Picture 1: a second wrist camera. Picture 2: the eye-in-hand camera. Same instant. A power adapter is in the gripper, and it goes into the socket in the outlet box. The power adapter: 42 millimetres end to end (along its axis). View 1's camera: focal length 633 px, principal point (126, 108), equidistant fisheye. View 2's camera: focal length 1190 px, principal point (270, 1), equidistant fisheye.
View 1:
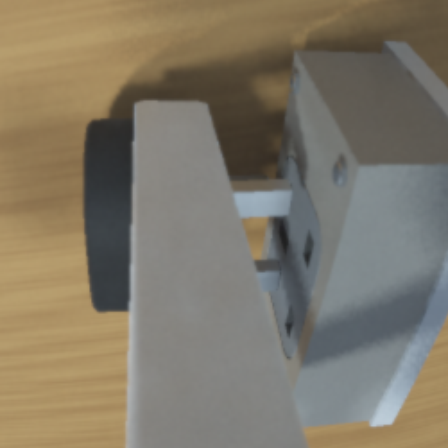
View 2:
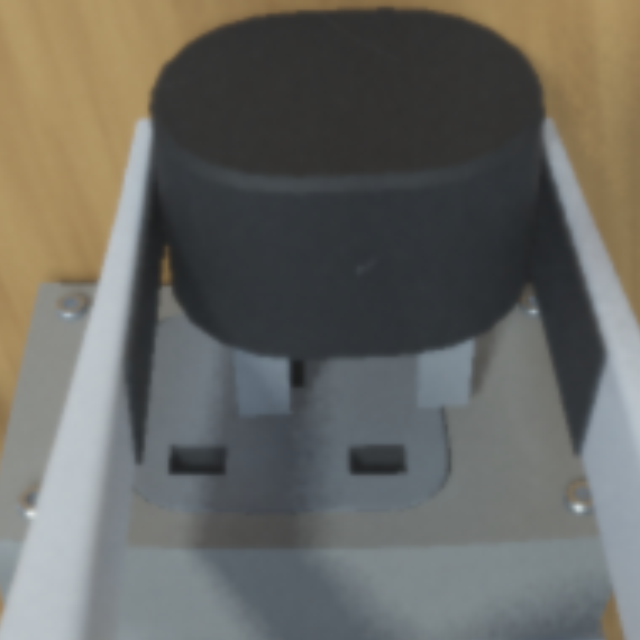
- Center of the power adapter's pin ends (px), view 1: (276, 210)
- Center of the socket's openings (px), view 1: (290, 257)
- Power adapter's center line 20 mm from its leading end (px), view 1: (188, 214)
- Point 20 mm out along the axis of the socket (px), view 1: (202, 259)
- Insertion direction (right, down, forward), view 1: [1.00, 0.01, 0.01]
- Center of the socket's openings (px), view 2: (286, 404)
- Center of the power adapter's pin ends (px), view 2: (349, 348)
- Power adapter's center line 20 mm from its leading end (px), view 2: (348, 233)
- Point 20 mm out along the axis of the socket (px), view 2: (288, 291)
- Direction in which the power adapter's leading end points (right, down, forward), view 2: [0.05, 0.87, 0.48]
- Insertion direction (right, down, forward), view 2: [0.00, 0.88, 0.48]
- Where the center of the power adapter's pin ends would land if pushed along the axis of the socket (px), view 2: (348, 365)
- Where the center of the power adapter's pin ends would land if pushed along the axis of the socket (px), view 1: (289, 210)
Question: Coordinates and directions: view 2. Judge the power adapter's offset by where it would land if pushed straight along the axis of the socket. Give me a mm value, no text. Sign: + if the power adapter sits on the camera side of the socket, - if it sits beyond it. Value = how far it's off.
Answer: -7.4
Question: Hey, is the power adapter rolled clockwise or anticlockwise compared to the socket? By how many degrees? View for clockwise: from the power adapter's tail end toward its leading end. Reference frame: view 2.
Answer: 0 degrees
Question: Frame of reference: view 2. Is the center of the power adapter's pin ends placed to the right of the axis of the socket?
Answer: Yes
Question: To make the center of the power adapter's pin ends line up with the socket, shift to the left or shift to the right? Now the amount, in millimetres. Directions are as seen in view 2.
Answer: Left, 7.8 mm
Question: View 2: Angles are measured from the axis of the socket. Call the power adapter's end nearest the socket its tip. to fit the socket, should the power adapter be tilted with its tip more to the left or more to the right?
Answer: left
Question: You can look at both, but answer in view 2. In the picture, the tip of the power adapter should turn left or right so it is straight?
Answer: left
